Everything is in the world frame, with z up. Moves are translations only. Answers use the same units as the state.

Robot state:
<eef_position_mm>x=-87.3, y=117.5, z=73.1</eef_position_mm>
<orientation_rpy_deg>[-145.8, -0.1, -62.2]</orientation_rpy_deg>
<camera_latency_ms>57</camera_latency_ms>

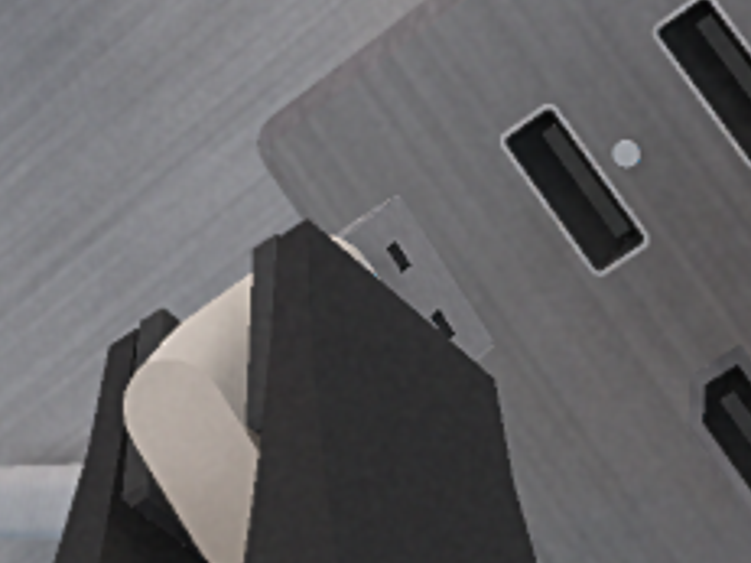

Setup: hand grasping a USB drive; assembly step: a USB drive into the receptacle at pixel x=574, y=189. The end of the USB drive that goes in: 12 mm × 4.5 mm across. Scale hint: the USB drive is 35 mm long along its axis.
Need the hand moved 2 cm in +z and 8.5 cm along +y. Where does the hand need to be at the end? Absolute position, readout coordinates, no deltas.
x=-87.3, y=202.5, z=93.1
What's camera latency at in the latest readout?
57 ms
